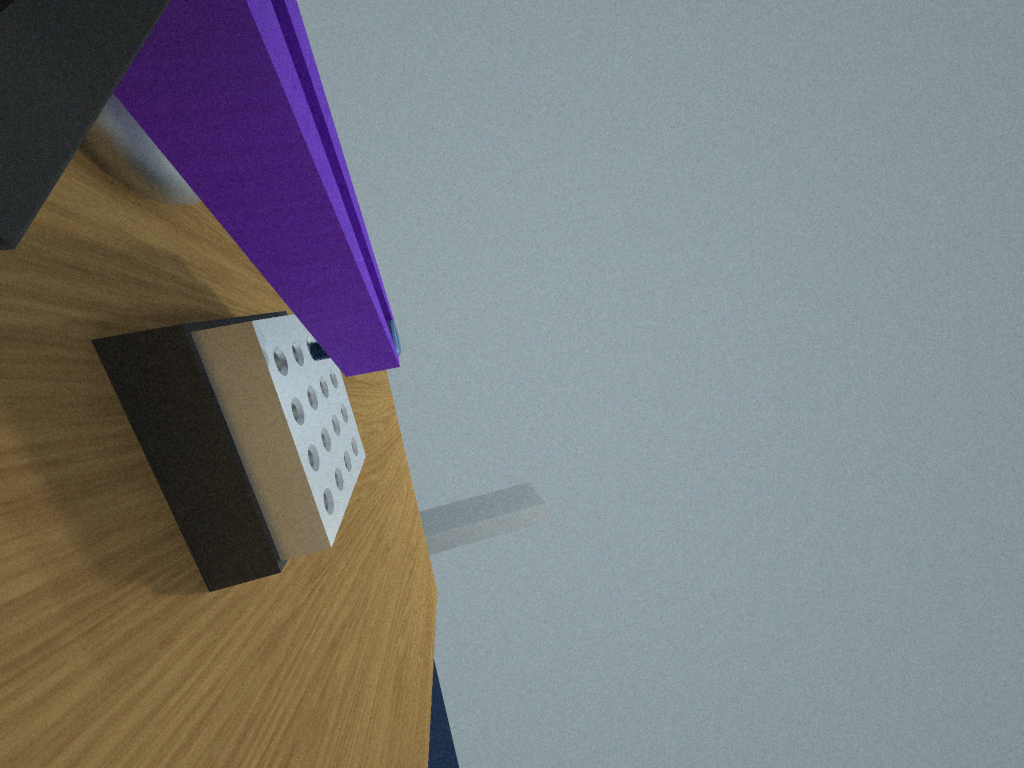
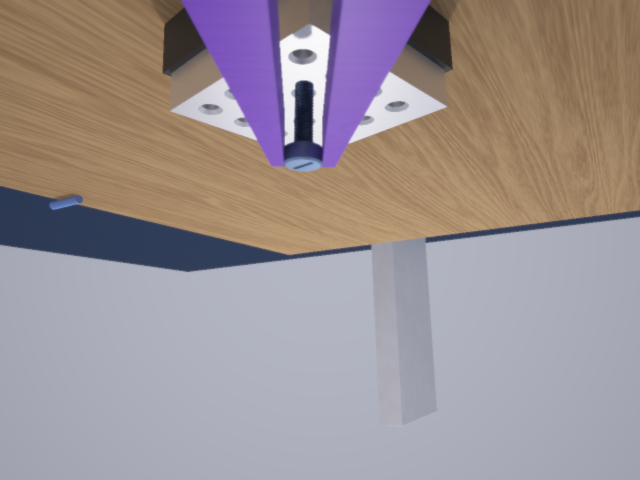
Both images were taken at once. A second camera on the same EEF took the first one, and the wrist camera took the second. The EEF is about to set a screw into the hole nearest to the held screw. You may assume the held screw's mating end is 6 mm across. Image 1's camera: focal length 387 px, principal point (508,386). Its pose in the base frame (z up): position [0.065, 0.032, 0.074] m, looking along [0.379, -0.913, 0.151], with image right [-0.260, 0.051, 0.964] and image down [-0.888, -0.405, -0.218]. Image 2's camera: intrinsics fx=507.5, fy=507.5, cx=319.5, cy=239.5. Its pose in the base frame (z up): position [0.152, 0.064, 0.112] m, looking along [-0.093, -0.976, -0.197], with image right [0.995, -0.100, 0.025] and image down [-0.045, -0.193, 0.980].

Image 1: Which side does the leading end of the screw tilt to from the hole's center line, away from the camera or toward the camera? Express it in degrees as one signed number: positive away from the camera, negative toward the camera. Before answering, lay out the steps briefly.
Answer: If it were straight, the screw would be seen about 74° from end-on
It's seen about 72° from end-on
Its rear end leans 74 - 72 = 2° toward the camera, so its leading end points away from the camera
Final answer: 2
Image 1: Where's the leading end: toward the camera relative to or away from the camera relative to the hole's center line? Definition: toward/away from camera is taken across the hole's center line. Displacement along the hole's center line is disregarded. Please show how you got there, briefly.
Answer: Image 1: leading end at (312,351), hole at (281,361)
Image 2: leading end at (304,84), hole at (302,56)
Let g be the gap along the axis, d the offset away from image 1's camera, and s the offset downward in image 1
s ≈ -1.0 mm
In image 1 it looks 8.9 mm out along the axis: 0.94 g + 0.35 d = 8.9
In image 2 it looks 0.4 mm across the axis (right is positive): 0.64 d - 0.77 s = 0.4
Solving: g = 9.7 mm, d = -0.6 mm
Final answer: toward
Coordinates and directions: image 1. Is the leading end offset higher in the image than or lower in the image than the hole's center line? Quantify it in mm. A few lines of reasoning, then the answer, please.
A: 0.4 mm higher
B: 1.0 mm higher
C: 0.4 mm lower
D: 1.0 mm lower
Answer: Leading end at (312,351), hole at (281,361)
Gap along the axis ≈ 9.7 mm
Pushed straight in, it lands at (279,358)
Its miss has a component of 3.3 px up in the image
Scale that way ≈ 3.35 px/mm
Offset = 3.3 / 3.35 = 1.0 mm
Final answer: B
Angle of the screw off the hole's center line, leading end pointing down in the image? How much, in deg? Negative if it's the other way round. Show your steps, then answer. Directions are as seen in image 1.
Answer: Leading end at (312,351)
20 mm back along its center line: (379,340)
If it were straight, that would be at (378,338)
The difference has a component of 1.8 px down in the image
At about 3.24 px/mm, that's 1.8 / 3.24 = 0.6 mm
Its rear end leans asin(0.6 / 20) = 2° that way, so its leading end points up in the image
Final answer: -2
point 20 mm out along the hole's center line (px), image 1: (348,348)
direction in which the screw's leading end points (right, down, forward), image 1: [-0.97, 0.19, -0.14]
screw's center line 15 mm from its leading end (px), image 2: (303,131)
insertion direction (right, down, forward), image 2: [-0.03, -0.98, 0.20]
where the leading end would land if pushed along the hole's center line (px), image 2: (303,54)
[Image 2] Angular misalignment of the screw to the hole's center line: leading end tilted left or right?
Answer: right
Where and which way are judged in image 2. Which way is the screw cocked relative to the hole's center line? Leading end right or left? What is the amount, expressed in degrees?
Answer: right, 2°
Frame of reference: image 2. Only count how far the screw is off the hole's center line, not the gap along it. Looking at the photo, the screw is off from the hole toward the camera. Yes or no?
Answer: Yes
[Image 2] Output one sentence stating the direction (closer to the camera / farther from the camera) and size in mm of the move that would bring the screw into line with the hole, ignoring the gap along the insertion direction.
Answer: Move it 1.1 mm farther from the camera.
